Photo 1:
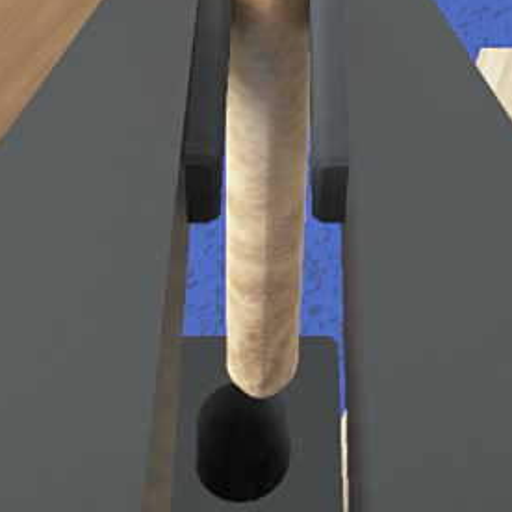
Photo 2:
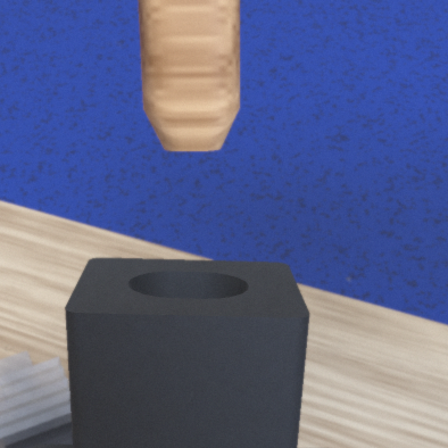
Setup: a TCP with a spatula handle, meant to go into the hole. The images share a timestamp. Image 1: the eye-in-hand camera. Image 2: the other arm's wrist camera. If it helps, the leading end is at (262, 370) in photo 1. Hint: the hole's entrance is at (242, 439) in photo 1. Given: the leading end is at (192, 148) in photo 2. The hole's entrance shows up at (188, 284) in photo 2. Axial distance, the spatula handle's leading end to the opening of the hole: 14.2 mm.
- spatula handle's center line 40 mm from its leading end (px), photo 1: (268, 92)
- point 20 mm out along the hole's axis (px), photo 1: (243, 337)
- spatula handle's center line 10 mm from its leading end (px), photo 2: (190, 43)
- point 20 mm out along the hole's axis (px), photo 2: (192, 89)
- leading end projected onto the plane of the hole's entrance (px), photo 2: (190, 279)
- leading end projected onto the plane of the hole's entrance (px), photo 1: (260, 440)
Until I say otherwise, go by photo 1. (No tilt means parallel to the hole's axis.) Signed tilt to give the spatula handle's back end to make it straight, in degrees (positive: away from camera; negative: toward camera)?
-3°
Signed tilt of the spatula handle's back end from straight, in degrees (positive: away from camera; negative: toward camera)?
+3°
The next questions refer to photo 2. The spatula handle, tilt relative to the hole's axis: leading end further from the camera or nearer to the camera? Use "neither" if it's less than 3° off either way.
neither
